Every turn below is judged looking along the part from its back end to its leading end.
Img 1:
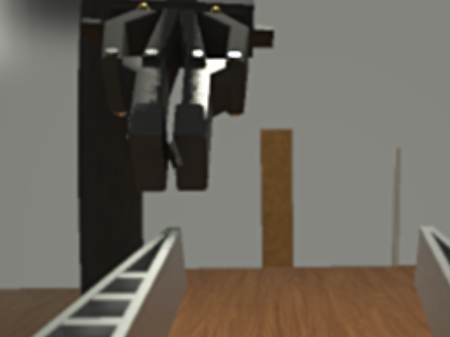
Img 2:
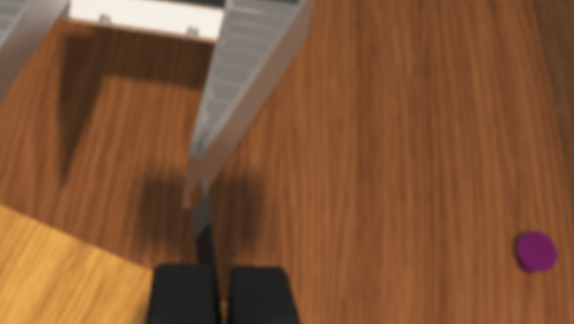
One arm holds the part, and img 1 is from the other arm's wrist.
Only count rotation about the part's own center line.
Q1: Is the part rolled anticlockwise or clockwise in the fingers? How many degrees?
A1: Clockwise, 18 degrees

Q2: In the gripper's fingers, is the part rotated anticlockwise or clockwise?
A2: Clockwise
